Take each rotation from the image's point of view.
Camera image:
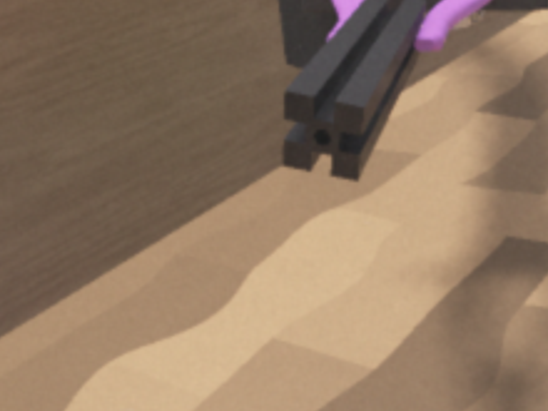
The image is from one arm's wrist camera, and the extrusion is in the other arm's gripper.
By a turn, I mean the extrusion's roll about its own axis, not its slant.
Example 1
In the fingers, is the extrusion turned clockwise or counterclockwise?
clockwise
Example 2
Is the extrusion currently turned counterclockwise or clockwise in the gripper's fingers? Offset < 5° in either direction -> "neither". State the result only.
clockwise
